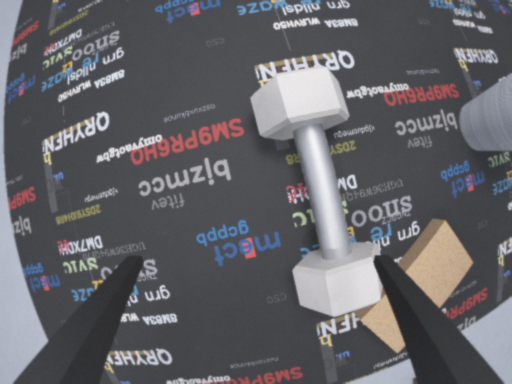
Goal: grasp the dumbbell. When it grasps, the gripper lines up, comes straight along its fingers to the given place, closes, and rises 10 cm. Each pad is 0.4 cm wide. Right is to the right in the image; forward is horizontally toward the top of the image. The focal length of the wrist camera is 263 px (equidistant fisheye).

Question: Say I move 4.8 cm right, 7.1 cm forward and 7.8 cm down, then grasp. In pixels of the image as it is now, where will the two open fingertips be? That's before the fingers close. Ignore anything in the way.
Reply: [257, 130] and [386, 134]

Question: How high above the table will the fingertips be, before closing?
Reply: 4.8 cm

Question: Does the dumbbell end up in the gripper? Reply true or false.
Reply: false
